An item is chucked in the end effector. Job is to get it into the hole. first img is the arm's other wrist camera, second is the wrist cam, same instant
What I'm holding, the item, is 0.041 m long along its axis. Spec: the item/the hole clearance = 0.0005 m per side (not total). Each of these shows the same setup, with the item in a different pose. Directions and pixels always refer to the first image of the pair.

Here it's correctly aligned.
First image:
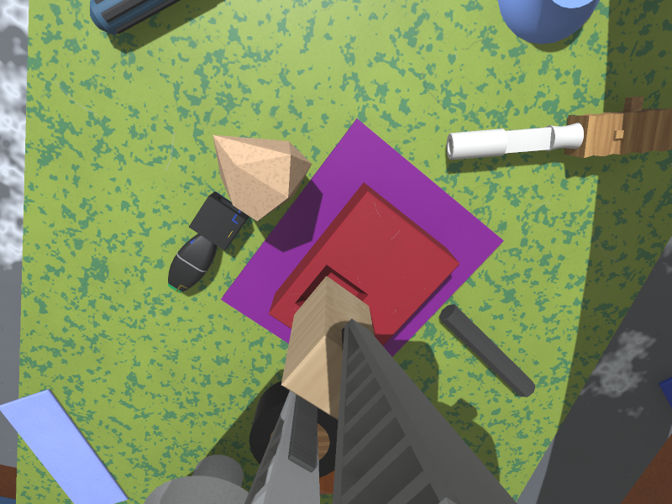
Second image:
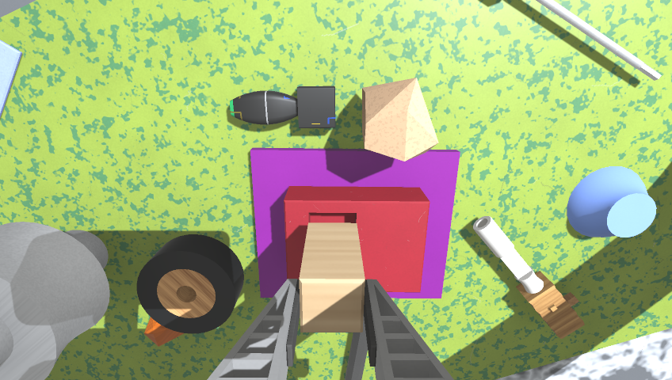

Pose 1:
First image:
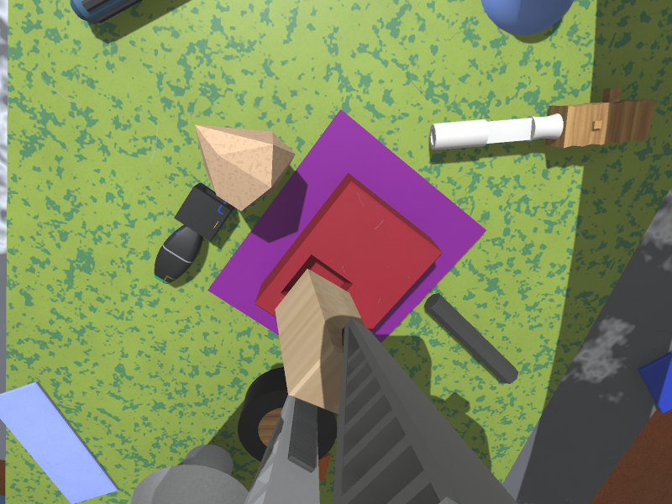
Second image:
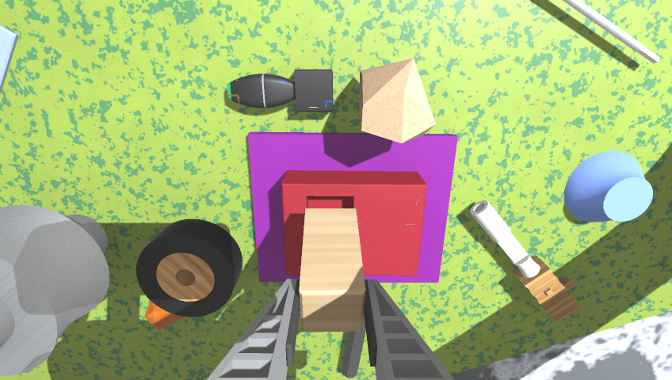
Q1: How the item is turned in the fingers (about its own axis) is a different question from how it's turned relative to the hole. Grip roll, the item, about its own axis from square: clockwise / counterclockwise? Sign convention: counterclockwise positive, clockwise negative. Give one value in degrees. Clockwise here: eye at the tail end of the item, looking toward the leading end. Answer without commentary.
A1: 0

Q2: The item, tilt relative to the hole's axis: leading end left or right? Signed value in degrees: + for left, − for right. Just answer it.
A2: 12

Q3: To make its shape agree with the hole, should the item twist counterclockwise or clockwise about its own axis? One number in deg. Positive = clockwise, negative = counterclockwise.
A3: 0

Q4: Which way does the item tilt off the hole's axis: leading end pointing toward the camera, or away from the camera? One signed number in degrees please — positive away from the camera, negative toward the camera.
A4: -7

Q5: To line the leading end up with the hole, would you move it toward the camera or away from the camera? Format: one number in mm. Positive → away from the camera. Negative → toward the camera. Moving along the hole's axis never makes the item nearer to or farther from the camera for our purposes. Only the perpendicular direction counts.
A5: 1.3

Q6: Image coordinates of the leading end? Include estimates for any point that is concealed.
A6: (312, 299)

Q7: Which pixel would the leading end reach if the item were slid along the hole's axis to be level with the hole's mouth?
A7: (313, 285)

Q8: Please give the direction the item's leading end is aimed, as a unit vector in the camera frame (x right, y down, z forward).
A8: [-0.22, -0.45, 0.87]

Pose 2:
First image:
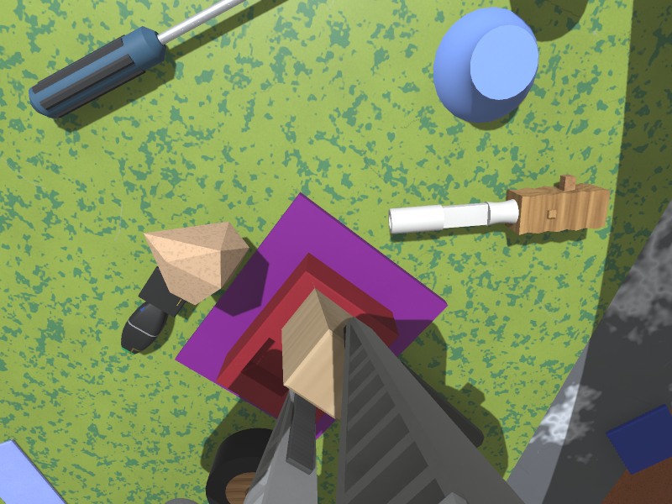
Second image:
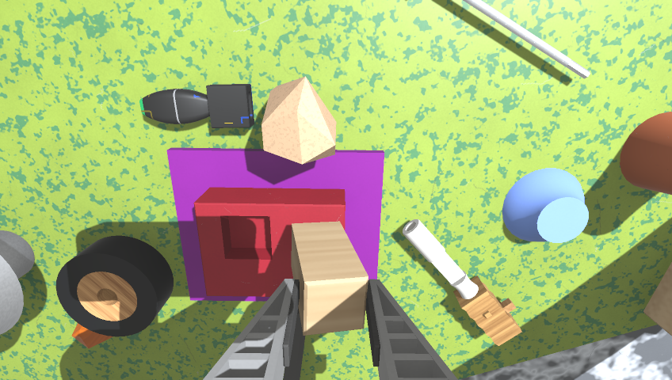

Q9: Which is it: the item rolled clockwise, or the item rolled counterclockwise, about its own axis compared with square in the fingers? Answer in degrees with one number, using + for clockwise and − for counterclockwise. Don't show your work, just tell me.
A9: 2

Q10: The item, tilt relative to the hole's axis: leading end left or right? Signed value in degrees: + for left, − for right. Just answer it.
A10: 6

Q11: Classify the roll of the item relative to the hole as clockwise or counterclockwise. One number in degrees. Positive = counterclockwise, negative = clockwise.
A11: -2

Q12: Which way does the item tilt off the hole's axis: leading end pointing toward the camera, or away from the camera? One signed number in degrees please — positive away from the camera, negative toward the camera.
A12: 11

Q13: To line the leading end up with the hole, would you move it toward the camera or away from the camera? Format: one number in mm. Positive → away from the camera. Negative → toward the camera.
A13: 25.0

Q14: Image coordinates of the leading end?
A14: (318, 322)

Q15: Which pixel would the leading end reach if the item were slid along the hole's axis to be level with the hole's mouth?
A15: (318, 317)

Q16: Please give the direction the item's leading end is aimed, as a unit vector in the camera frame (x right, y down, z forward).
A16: [-0.15, -0.18, 0.97]
